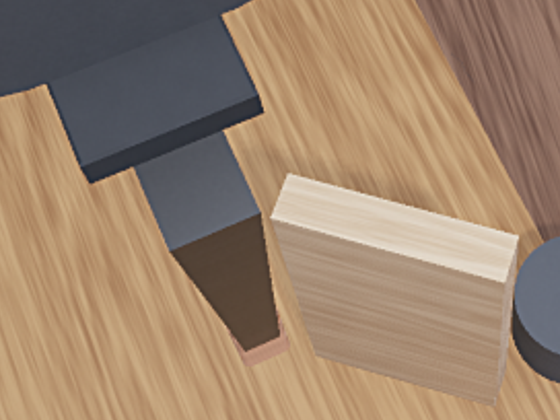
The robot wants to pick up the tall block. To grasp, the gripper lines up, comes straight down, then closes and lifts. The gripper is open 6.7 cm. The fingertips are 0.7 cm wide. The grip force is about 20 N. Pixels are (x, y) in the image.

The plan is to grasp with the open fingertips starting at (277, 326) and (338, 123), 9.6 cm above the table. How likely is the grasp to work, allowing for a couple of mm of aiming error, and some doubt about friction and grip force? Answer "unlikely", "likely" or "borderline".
likely
